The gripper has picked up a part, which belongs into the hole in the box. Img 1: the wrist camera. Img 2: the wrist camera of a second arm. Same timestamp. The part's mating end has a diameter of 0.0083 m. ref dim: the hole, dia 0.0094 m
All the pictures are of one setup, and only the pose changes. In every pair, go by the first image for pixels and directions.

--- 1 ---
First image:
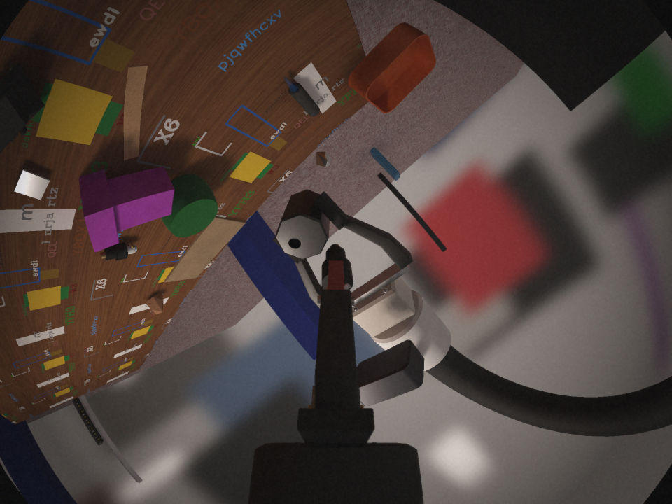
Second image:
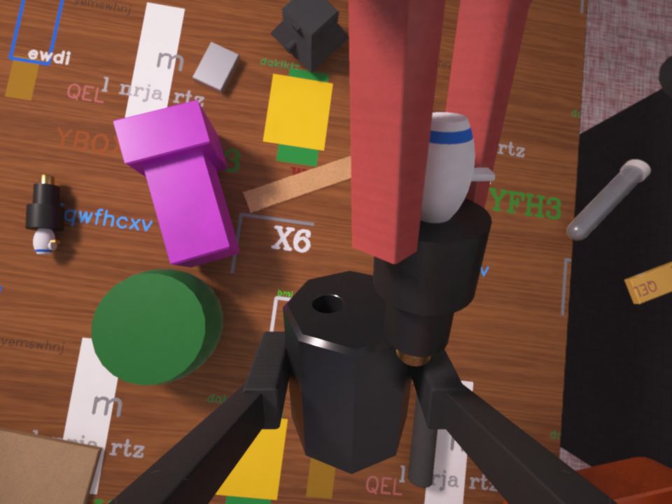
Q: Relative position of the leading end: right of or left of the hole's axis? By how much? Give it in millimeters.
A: 31 mm right

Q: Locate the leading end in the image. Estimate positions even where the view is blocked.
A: (335, 247)

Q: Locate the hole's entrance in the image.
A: (294, 243)

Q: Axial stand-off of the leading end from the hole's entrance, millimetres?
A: 2 mm

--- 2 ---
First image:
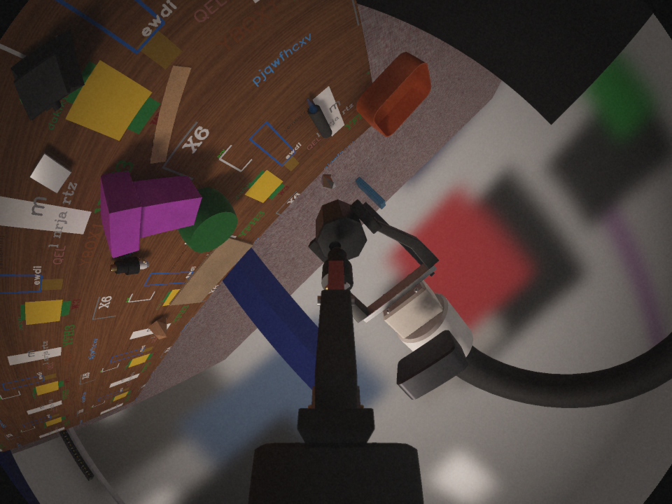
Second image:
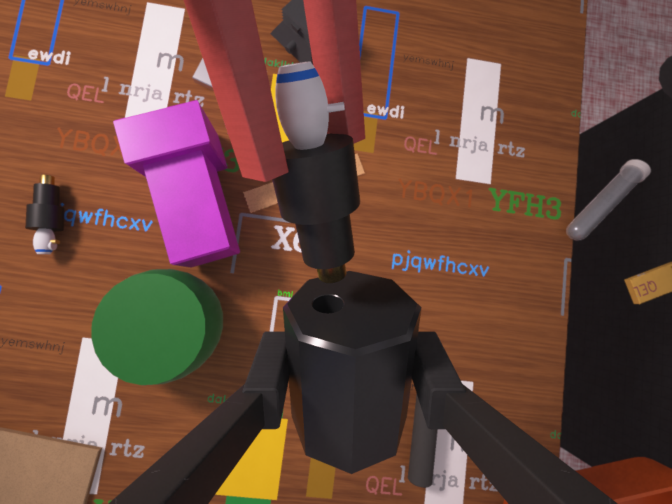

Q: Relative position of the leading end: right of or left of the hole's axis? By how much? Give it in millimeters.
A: 1 mm right

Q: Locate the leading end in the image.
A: (337, 250)

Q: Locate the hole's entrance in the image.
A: (335, 246)

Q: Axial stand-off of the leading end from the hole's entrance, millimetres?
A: 10 mm

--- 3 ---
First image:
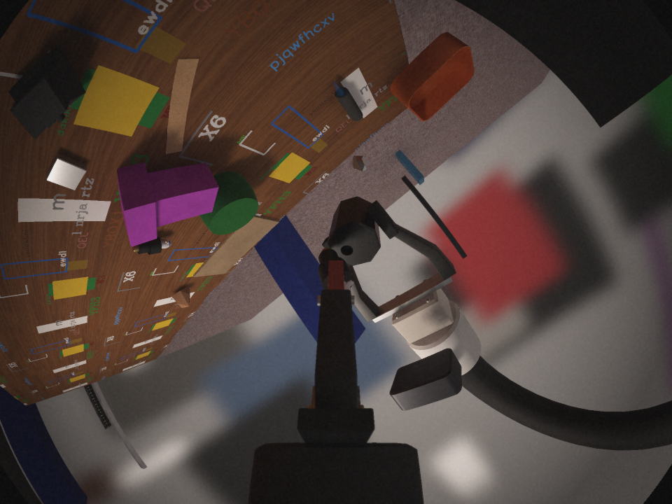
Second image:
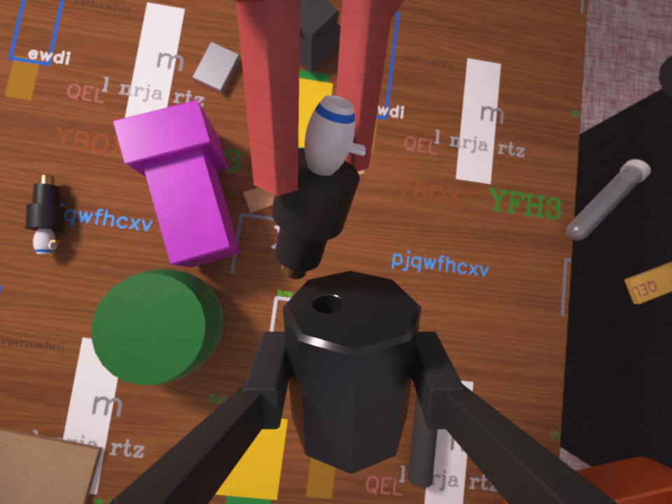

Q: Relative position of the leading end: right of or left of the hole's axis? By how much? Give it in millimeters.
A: 16 mm left

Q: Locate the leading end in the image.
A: (326, 252)

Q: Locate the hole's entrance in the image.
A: (346, 250)

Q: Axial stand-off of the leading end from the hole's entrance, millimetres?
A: 5 mm

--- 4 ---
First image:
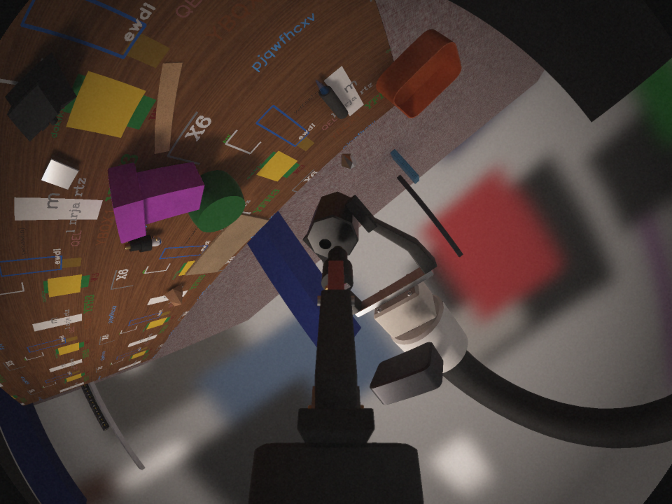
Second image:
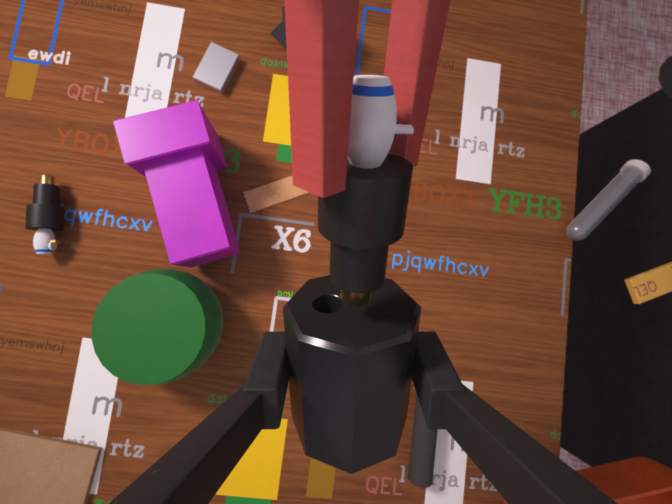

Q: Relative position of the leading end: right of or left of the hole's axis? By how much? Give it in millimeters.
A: 10 mm right

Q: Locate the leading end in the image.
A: (337, 249)

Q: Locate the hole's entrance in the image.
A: (325, 244)

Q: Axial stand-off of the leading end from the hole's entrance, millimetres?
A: 7 mm

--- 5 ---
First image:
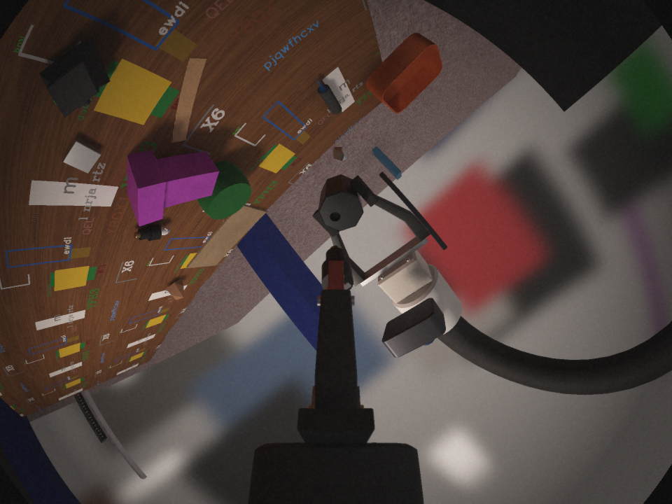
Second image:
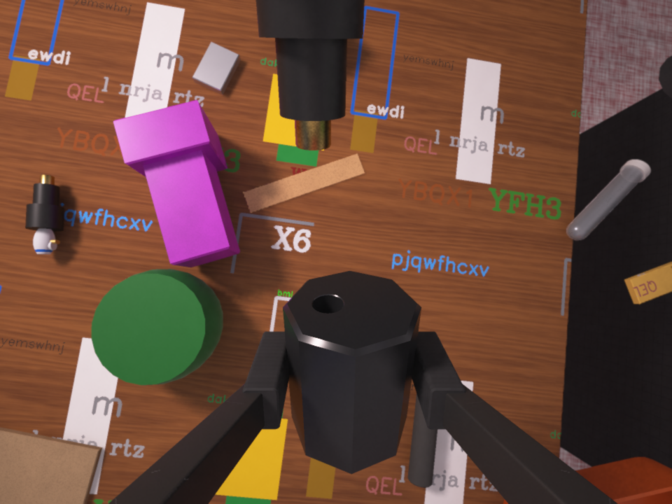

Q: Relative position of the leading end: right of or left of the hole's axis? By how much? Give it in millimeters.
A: 0 mm

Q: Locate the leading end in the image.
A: (335, 249)

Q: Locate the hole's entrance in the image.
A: (335, 216)

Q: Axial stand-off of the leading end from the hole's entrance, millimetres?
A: 47 mm
